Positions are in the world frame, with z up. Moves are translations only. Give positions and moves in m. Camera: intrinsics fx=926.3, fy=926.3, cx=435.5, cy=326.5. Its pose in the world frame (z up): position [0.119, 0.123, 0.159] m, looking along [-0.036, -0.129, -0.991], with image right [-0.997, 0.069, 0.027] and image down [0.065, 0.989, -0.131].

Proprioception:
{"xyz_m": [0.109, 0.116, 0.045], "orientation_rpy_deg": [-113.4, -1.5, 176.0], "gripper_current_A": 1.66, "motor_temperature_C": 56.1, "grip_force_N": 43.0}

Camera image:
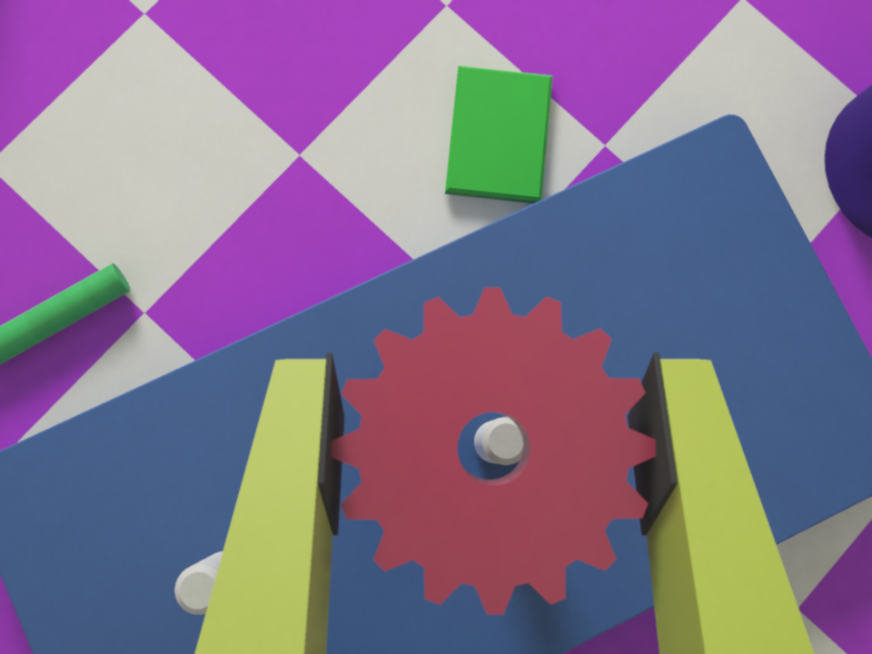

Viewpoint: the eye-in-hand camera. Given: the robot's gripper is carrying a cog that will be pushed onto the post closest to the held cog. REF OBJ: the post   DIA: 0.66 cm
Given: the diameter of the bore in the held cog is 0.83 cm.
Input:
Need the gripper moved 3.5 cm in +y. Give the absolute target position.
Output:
[0.109, 0.151, 0.045]
